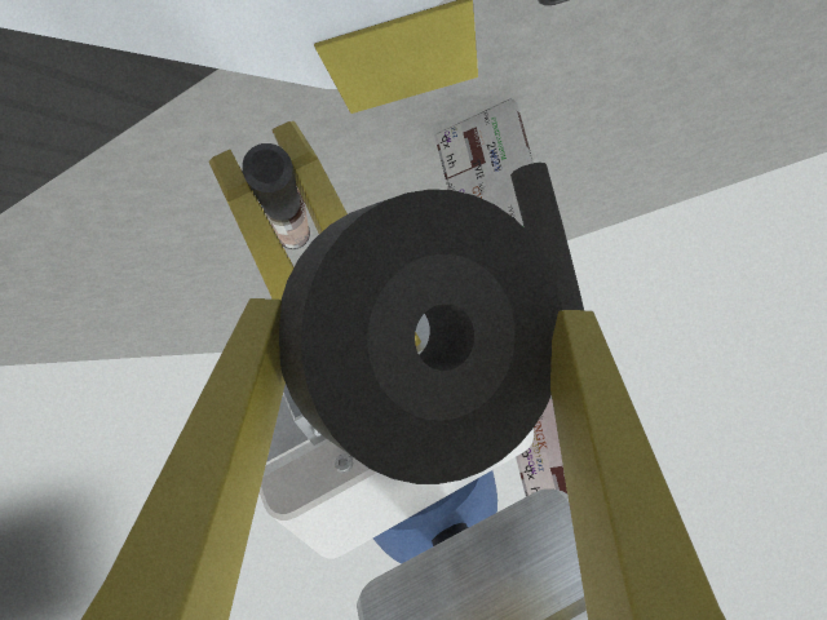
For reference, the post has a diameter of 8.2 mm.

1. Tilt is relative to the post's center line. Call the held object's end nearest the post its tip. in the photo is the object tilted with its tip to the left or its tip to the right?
left
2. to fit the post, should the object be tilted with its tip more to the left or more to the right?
right
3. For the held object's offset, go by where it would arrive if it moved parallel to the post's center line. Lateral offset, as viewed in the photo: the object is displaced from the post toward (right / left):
Right
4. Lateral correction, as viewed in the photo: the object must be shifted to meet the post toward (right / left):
Left
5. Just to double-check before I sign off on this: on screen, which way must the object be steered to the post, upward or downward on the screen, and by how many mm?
Upward, 27 mm
